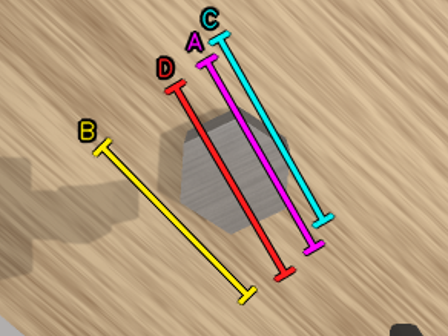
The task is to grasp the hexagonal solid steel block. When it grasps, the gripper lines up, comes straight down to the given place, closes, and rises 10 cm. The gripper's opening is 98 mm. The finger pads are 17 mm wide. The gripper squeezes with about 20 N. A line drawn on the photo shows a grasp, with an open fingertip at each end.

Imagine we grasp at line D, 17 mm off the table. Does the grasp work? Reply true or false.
true
